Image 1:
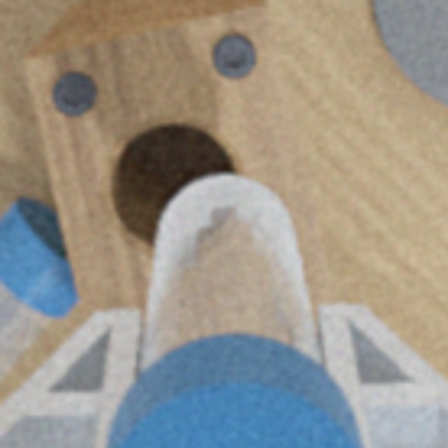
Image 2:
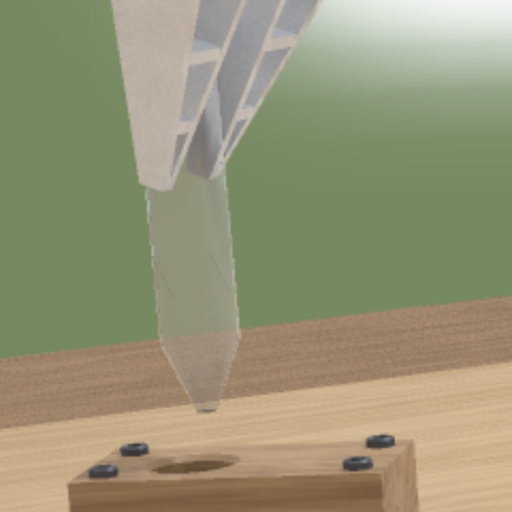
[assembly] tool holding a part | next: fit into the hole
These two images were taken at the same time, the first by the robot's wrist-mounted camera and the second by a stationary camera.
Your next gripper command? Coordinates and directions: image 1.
Shift the part 6.5 mm to the left and 0.6 mm toward the top of the picture. Then slide it straight in.
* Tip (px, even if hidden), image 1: x=225, y=212
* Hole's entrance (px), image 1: x=173, y=188
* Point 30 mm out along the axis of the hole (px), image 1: x=164, y=262
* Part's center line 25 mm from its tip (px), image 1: x=227, y=276
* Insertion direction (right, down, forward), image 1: [-0.02, -0.02, 1.00]
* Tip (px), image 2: x=206, y=411
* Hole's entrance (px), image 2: x=192, y=463
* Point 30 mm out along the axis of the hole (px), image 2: x=178, y=309
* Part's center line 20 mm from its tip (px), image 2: x=197, y=308
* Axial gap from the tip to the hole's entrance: 9.0 mm
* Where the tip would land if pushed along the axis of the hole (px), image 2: x=210, y=456
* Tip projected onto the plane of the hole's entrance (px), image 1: x=224, y=192
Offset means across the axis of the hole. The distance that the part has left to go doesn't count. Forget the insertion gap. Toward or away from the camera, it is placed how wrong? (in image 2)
Too far away from the camera
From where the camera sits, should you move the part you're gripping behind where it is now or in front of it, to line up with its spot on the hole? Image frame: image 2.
In front
